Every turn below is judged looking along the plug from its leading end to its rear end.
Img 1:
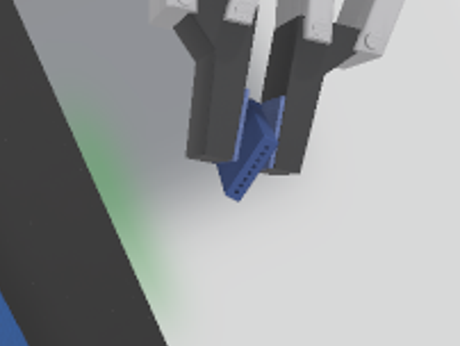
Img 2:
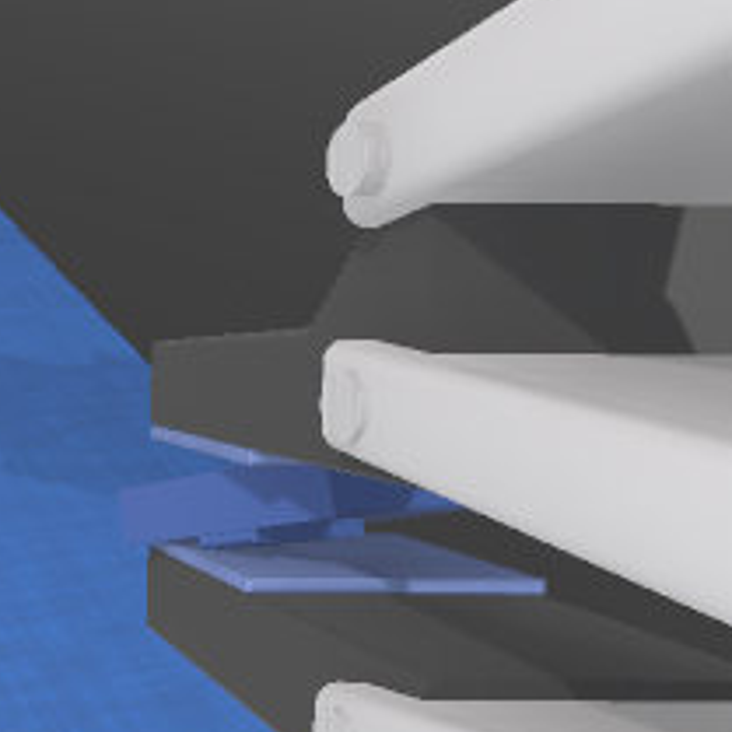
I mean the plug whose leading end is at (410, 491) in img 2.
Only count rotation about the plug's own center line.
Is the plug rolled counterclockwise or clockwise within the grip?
clockwise
